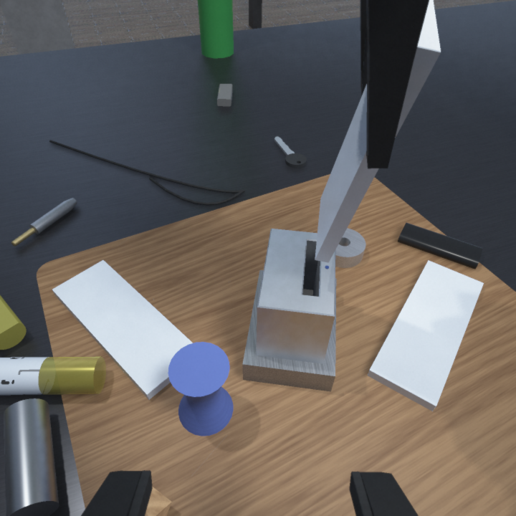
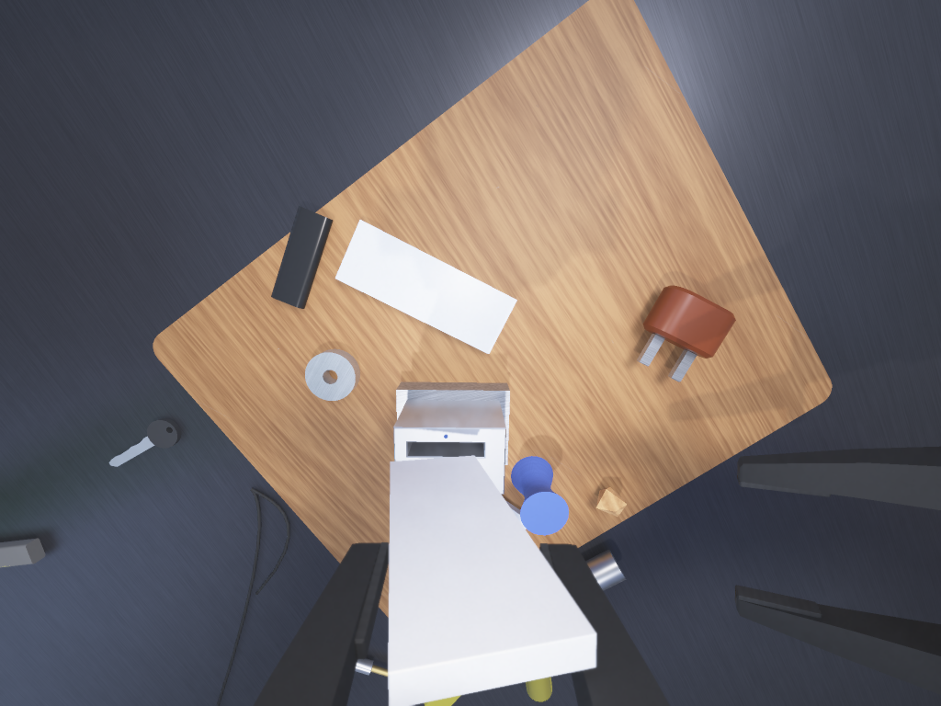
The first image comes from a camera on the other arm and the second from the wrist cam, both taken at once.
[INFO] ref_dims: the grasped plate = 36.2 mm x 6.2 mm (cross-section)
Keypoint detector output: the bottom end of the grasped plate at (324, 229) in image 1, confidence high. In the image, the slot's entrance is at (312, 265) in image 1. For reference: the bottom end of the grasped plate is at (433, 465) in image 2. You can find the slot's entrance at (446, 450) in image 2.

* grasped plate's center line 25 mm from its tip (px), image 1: (340, 194)
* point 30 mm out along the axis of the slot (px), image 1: (319, 219)
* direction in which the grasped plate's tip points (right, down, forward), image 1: [-0.13, 0.52, 0.84]
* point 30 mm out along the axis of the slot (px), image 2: (441, 483)
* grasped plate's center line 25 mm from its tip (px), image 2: (440, 489)
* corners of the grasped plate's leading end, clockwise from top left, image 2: (390, 461), (474, 455), (474, 469), (390, 476)
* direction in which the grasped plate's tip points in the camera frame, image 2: [-0.21, -0.05, 0.98]
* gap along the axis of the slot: 20.9 mm
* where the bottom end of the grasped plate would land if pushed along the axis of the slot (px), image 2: (437, 444)
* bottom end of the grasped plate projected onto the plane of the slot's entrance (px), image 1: (319, 260)

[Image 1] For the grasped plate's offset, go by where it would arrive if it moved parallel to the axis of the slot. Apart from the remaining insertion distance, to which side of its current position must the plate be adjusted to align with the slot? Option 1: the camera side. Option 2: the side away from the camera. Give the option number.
1

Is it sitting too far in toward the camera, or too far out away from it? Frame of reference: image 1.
Too far out away from it

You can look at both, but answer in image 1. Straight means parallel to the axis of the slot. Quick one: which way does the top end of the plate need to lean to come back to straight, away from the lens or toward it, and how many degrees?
Away from the lens, 11°

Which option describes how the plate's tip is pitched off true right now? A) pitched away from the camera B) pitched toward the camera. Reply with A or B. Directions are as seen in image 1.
A

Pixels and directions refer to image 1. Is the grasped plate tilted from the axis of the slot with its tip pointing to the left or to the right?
left

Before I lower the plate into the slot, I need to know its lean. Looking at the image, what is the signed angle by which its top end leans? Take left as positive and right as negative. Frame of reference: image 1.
-9°

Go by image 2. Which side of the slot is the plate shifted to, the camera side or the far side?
The camera side, 2.4 mm.

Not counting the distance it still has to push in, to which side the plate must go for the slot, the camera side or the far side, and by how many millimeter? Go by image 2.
To the far side, 2.4 mm.
